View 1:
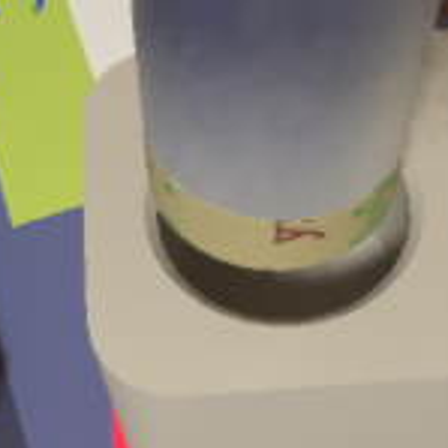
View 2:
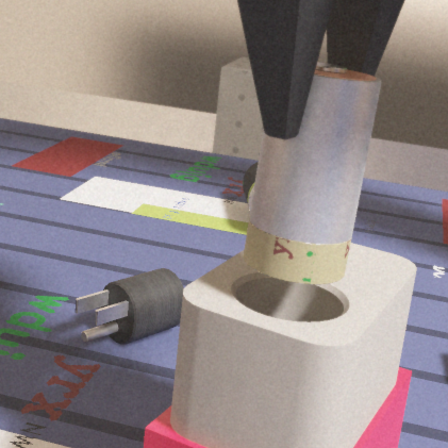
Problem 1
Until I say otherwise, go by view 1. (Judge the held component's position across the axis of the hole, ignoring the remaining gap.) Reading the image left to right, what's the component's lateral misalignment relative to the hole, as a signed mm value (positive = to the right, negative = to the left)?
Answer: -1.1 mm
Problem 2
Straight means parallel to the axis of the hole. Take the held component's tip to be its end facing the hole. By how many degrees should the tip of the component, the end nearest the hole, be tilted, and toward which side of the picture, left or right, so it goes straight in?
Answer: 3° to the right
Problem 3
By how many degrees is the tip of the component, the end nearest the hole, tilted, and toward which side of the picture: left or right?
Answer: 3° to the left
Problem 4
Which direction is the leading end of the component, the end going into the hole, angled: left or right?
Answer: left
